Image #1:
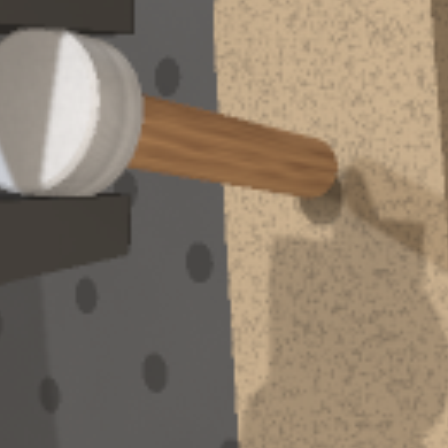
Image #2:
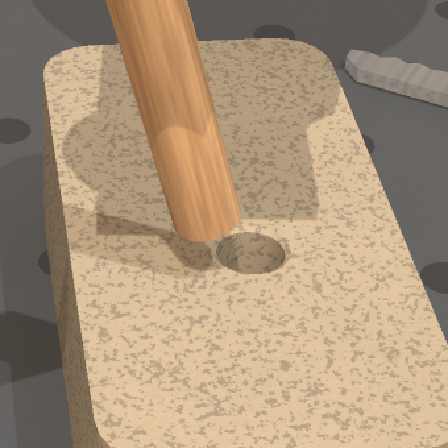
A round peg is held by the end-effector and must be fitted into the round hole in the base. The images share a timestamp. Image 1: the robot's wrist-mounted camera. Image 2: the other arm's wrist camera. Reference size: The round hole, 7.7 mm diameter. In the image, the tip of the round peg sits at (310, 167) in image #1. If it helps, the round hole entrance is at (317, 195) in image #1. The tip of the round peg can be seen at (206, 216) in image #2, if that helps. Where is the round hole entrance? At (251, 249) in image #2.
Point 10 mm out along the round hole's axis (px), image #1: (261, 198)
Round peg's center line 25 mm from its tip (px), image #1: (196, 143)
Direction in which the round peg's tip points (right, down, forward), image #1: [0.53, 0.14, 0.84]
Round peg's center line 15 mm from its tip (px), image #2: (177, 112)
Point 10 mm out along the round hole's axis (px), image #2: (258, 175)
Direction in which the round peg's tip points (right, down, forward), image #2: [0.24, 0.66, 0.72]
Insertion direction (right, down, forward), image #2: [-0.02, 0.76, 0.64]
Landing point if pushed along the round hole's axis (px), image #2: (202, 270)
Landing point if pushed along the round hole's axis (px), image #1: (350, 166)
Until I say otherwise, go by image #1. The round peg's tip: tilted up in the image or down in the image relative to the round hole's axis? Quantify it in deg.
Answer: 6 degrees down
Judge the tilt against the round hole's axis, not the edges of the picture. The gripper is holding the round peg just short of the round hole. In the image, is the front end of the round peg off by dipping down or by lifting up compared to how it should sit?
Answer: down
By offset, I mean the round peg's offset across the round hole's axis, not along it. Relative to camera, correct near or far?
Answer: Far
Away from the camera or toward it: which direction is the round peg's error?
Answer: Toward the camera.
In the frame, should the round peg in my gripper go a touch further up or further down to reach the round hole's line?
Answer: down
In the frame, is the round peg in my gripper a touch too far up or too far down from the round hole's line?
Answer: up
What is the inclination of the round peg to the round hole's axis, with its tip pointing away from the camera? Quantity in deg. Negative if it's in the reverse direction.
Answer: 15
